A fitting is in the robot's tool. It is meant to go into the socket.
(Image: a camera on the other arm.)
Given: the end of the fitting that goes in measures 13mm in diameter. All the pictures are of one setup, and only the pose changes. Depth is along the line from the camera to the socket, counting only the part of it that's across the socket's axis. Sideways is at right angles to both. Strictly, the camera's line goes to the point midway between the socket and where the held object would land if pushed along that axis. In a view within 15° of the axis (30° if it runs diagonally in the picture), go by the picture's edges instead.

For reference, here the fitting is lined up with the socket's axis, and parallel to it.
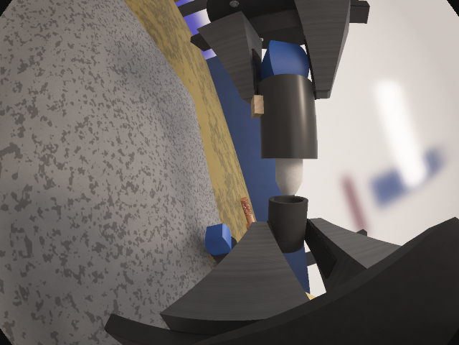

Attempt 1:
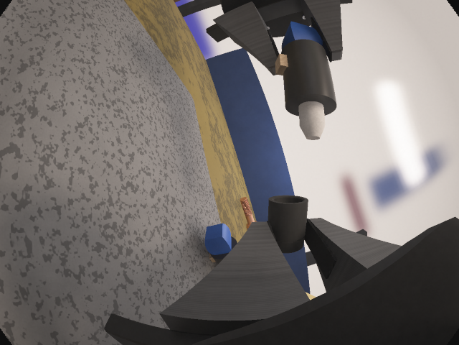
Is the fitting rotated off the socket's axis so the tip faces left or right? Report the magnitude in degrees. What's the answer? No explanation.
1° left
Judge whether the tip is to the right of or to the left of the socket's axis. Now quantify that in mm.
11.6 mm right
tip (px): (313,138)
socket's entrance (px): (288,199)
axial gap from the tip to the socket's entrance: 28.8 mm

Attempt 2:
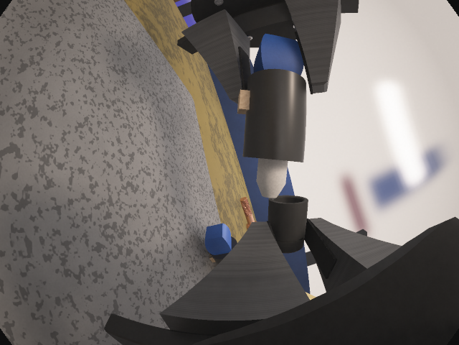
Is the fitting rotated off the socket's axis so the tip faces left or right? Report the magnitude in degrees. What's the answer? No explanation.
5° left
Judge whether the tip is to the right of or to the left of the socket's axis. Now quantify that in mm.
8.9 mm left
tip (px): (269,196)
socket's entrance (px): (288,199)
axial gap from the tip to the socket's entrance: 2.2 mm

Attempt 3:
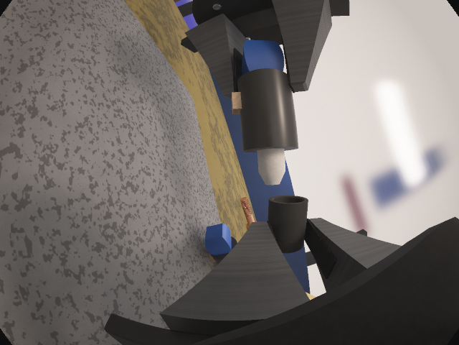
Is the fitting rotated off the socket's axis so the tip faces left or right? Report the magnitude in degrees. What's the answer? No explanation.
3° right
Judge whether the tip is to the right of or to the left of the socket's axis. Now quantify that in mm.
7.8 mm left
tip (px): (272,184)
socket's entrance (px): (288,199)
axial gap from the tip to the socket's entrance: 6.8 mm

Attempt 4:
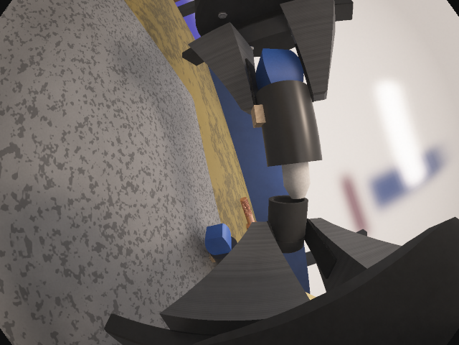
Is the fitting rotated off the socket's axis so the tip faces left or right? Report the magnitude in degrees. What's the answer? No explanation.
7° right
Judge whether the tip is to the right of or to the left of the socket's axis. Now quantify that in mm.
4.7 mm right
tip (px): (298,197)
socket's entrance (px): (288,199)
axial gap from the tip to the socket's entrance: 0.6 mm

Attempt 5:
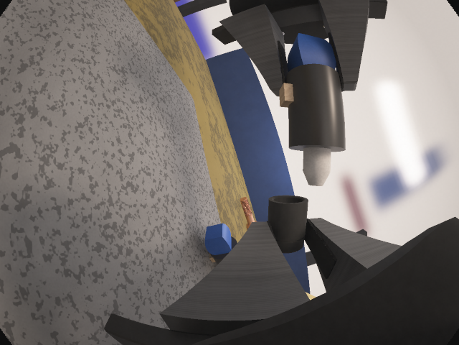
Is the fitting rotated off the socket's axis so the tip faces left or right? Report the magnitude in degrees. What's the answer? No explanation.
2° left
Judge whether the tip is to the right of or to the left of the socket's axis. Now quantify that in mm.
12.6 mm right
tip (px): (315,185)
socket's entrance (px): (288,199)
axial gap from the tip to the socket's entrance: 7.0 mm

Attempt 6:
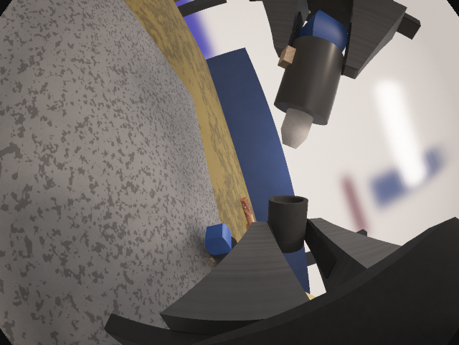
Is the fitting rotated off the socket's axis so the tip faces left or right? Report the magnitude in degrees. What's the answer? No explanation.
22° left
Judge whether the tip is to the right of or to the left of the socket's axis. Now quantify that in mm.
0.0 mm
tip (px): (289,146)
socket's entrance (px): (288,199)
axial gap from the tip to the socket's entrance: 24.6 mm

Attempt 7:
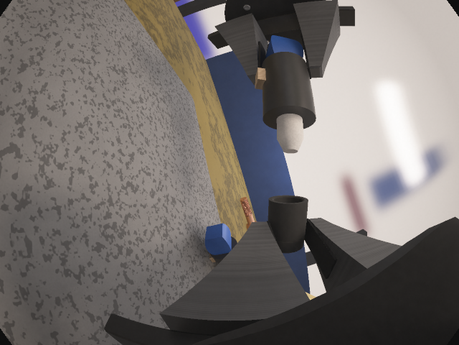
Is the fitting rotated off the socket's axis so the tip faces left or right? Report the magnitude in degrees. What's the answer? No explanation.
0°
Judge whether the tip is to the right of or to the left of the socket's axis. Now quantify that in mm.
0.7 mm right
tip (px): (290,151)
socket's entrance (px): (288,199)
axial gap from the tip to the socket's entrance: 22.3 mm
